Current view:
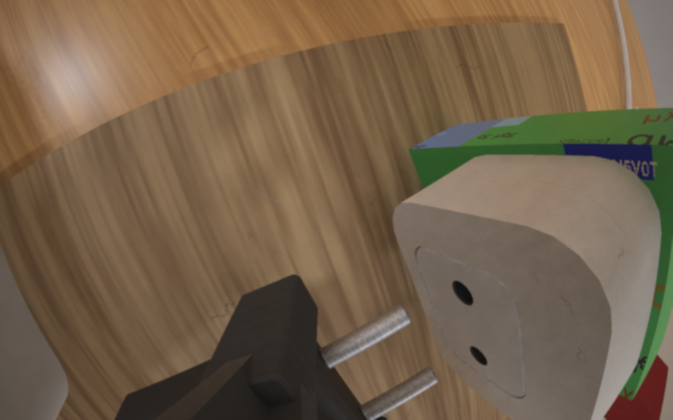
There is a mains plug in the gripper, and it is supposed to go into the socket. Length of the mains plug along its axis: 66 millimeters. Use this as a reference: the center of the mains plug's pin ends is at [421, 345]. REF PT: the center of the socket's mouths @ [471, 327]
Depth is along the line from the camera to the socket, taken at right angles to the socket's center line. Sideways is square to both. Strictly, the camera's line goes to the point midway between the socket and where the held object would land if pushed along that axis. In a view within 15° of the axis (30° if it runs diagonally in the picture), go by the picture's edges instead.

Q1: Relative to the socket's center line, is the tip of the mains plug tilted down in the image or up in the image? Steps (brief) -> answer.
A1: Tip at [421, 345]
20 mm back along its center line: [335, 394]
If it were straight, that would be at [338, 401]
The difference has a component of 7.7 px up in the image
At about 4.84 px/mm, that's 7.7 / 4.84 = 1.6 mm
Its tail end leans asin(1.6 / 20) = 5° that way, so its tip points down in the image
Answer: Down
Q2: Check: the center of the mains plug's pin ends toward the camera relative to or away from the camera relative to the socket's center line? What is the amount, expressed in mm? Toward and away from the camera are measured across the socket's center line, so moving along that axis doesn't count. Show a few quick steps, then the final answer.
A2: Tip at [421, 345], socket at [471, 327]
Gap along the axis ≈ 9.7 mm
Pushed straight in, it lands at [456, 318]
Its miss has a component of 6.2 px away from the camera
Scale that way ≈ 1.84 px/mm
Offset = 6.2 / 1.84 = 3.4 mm
Answer: 3.4 mm away
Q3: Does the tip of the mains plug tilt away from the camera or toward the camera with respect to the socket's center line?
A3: Toward
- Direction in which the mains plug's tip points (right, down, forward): [0.87, -0.47, 0.14]
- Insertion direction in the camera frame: [0.84, -0.47, 0.26]
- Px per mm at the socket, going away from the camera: 1.9
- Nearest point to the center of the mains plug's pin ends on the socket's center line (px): [435, 357]
